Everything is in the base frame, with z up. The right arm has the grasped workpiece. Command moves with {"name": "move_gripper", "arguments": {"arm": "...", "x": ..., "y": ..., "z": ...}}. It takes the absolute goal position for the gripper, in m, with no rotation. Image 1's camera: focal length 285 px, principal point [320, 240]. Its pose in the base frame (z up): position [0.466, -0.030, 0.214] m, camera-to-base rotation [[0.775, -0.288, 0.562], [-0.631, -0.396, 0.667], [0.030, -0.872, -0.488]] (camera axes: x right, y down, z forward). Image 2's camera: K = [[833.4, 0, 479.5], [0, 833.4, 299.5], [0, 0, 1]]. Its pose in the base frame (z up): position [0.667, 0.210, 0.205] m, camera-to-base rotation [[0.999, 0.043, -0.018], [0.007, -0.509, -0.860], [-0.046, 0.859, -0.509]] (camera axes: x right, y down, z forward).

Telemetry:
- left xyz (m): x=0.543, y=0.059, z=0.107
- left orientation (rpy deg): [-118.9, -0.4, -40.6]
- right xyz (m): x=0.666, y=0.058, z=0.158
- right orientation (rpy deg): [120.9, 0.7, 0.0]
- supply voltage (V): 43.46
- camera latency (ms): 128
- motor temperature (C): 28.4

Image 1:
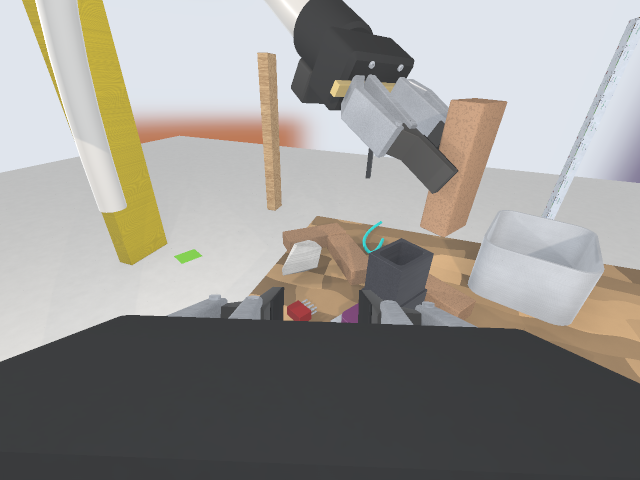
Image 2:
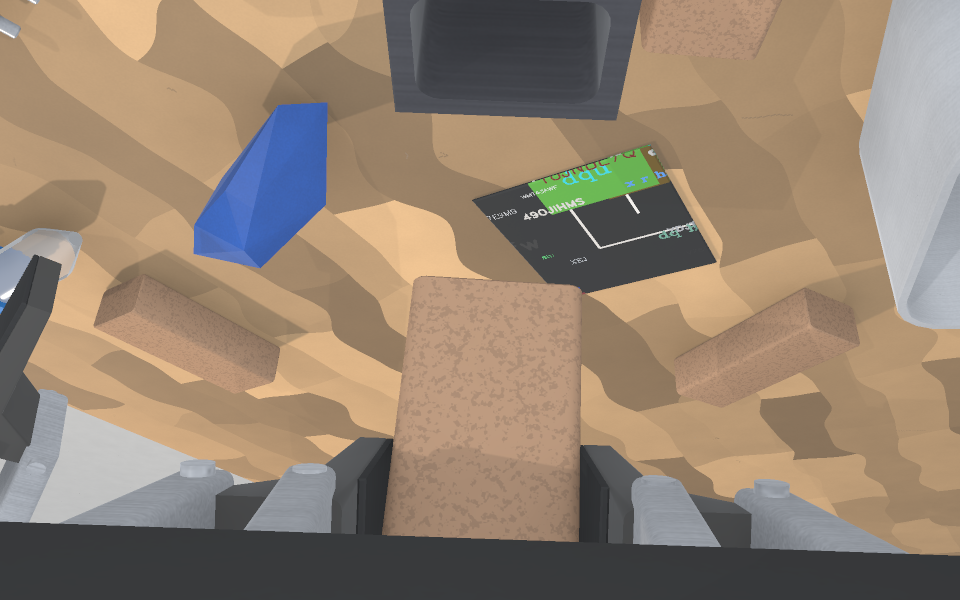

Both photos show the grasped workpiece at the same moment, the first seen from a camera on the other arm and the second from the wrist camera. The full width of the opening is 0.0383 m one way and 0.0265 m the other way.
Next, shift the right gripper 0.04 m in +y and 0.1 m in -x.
{"name": "move_gripper", "arguments": {"arm": "right", "x": 0.566, "y": 0.098, "z": 0.158}}
